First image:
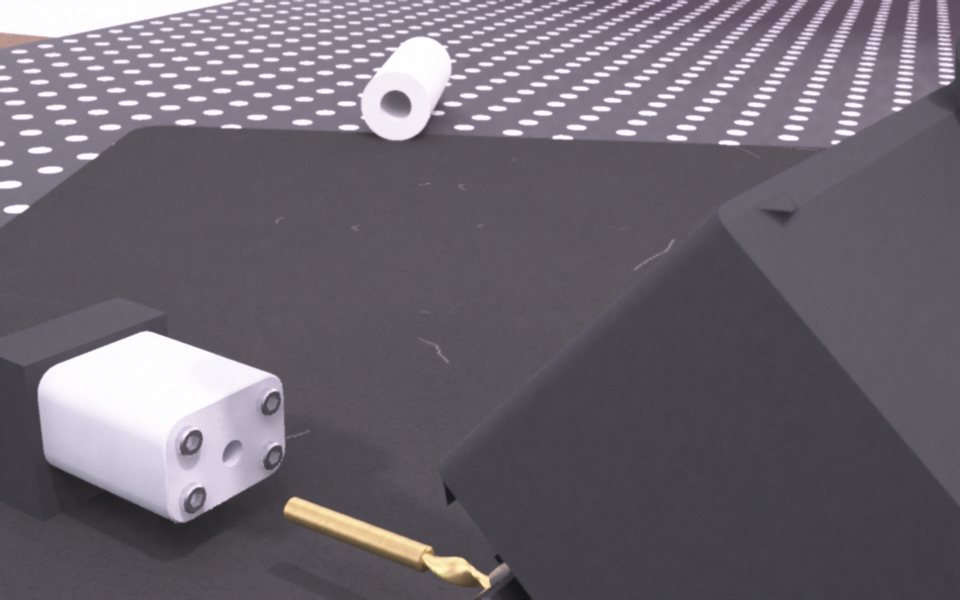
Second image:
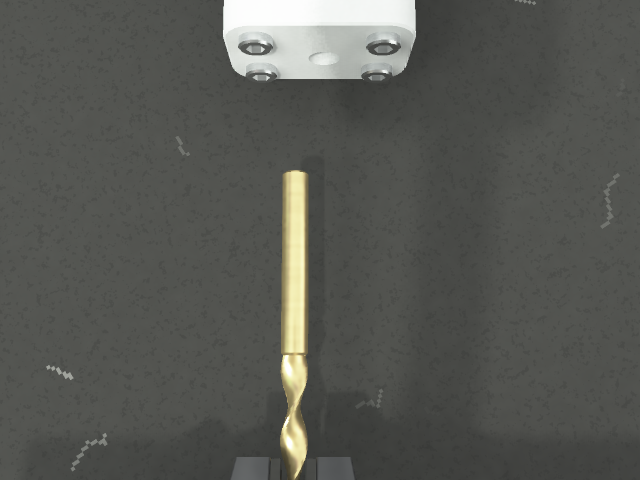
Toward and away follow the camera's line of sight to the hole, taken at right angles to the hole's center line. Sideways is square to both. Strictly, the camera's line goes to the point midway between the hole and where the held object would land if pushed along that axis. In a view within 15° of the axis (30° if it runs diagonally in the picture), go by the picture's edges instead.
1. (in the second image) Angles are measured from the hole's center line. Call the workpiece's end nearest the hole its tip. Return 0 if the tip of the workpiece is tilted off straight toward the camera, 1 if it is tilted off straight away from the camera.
1
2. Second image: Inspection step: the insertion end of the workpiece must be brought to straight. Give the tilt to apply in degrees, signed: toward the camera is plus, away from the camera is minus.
2.4°
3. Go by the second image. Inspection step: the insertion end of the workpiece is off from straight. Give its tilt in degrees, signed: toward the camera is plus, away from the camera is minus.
-2.4°
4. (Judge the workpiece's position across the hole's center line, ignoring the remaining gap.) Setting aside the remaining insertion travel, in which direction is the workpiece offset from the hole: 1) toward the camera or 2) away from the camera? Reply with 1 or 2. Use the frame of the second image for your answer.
2
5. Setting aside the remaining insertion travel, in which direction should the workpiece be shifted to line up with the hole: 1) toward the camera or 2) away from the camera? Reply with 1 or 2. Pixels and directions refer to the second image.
1
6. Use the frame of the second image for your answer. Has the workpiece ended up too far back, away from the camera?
Yes
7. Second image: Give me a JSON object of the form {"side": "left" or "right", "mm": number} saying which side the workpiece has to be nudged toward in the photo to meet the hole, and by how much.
{"side": "right", "mm": 5.1}
